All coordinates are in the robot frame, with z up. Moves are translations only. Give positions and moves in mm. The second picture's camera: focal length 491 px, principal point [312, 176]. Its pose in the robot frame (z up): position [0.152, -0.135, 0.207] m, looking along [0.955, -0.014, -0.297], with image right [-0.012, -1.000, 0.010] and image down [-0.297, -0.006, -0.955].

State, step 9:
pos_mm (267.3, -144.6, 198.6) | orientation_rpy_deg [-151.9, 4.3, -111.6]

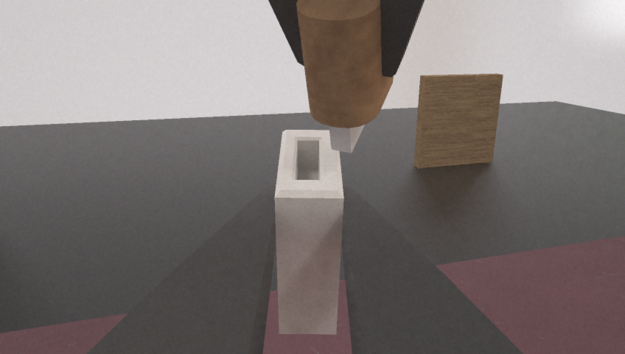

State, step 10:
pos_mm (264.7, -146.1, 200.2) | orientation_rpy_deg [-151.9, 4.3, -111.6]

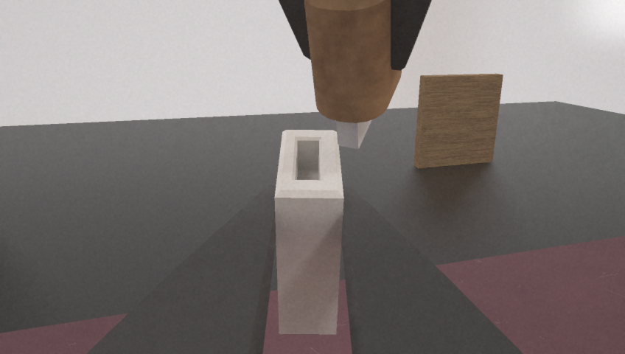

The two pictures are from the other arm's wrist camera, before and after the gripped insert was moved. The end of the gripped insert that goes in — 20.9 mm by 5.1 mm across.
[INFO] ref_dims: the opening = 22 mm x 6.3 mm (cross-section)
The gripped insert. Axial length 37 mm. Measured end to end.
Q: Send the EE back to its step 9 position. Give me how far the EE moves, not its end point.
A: (2.6, 1.5, -1.6)

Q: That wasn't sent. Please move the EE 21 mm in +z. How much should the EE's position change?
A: (0.0, 0.0, 21.0)
